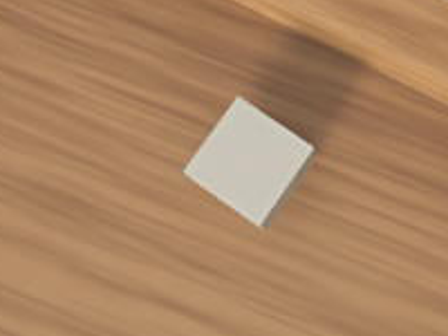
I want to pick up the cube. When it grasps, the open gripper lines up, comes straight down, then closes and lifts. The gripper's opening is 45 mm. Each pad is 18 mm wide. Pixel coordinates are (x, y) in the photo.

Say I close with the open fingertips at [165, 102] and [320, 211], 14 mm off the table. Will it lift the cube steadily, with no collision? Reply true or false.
true
